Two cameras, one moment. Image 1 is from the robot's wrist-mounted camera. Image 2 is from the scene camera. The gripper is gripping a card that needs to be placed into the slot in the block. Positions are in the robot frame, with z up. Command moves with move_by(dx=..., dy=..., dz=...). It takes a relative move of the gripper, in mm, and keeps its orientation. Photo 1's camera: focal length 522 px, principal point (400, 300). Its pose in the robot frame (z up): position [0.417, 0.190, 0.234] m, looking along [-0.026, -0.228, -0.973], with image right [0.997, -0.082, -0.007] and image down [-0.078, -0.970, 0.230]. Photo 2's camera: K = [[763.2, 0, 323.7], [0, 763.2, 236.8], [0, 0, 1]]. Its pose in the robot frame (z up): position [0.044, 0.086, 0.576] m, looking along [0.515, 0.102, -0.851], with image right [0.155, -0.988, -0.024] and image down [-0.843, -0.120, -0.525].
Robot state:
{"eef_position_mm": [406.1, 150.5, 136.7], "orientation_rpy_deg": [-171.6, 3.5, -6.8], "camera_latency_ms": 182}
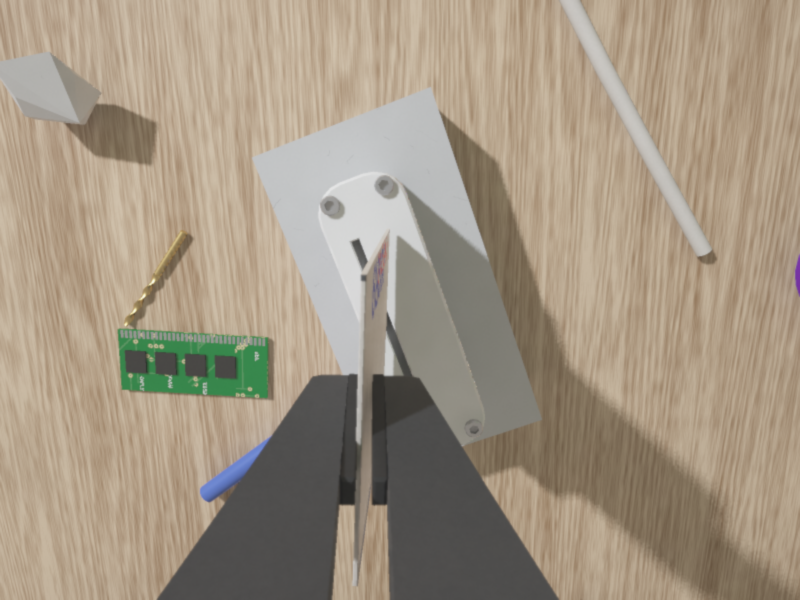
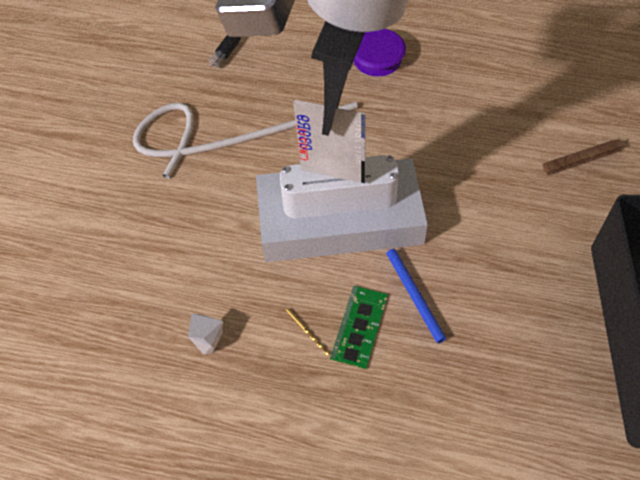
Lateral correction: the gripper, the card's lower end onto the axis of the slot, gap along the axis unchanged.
move_by(dx=-0.1, dy=-3.3, dz=0.0)
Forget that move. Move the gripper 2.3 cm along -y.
move_by(dx=0.0, dy=-23.0, dz=0.0)
